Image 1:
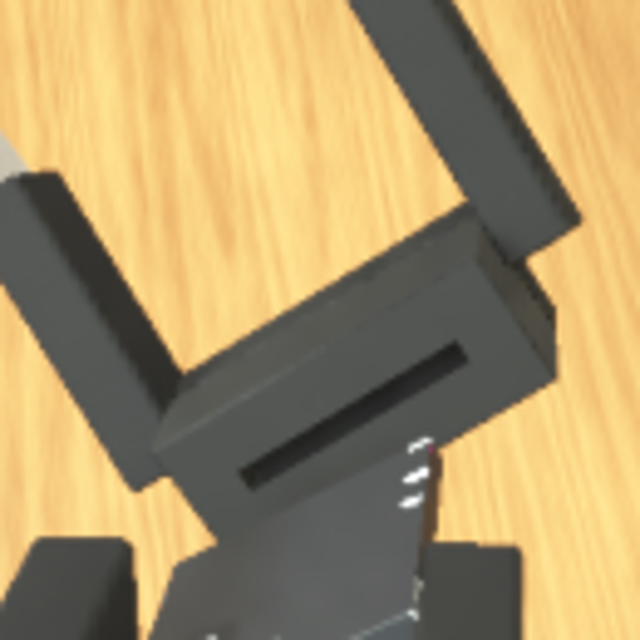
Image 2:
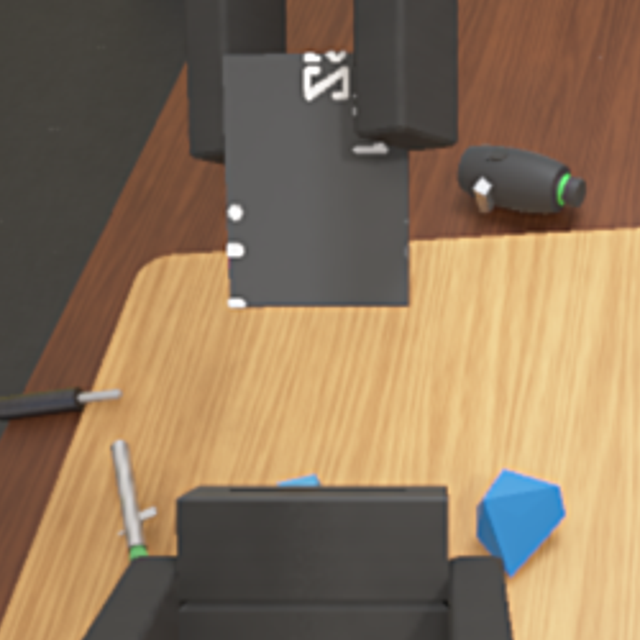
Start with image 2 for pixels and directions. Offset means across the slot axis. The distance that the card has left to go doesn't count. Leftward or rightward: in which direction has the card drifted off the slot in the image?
Rightward
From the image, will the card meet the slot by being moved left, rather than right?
Yes
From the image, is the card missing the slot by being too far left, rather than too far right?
No
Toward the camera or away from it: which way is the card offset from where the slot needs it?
Toward
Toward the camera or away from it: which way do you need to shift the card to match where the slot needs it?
Away
